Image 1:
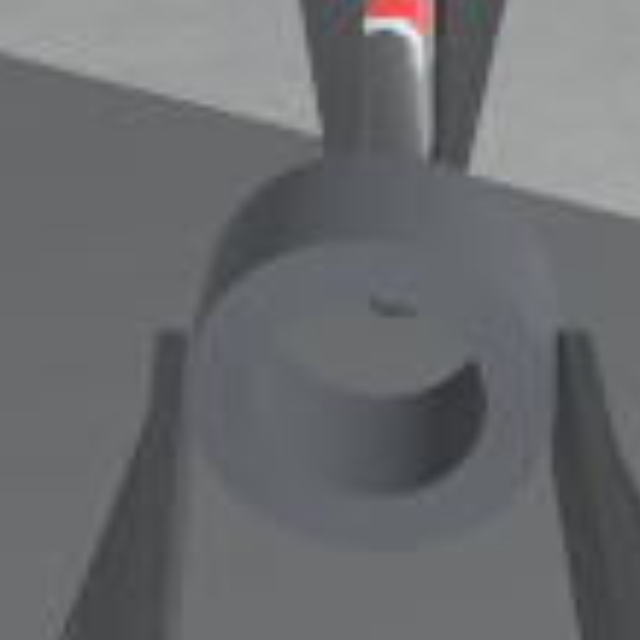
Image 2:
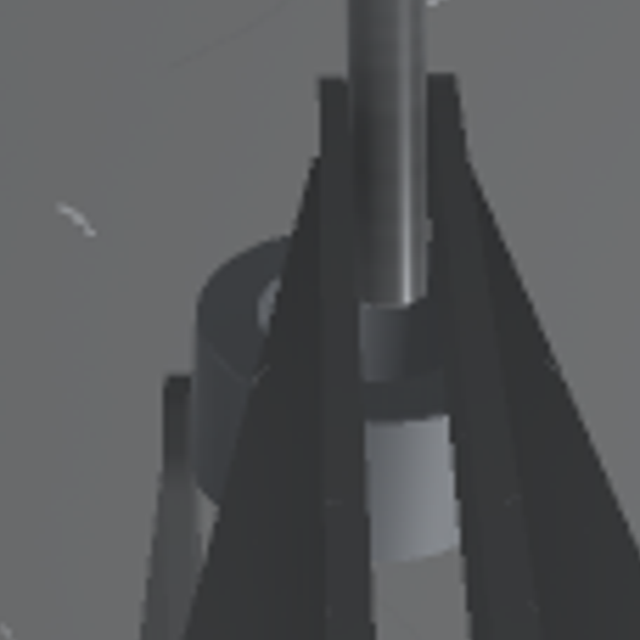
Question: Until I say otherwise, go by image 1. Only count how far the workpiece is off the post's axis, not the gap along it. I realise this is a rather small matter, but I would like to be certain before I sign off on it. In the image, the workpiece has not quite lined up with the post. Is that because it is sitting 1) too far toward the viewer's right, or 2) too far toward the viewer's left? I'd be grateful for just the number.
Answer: 2

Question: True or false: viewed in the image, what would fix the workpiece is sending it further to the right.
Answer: True

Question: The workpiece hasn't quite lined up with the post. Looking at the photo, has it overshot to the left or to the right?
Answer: It has overshot to the left.

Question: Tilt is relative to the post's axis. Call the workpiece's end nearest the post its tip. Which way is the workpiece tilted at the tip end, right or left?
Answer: Right

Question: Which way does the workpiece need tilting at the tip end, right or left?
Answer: Left

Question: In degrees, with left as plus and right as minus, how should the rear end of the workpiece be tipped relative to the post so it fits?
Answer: -5°

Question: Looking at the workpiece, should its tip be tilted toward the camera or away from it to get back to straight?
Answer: away

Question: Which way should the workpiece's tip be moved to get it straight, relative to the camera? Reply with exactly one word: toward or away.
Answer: away
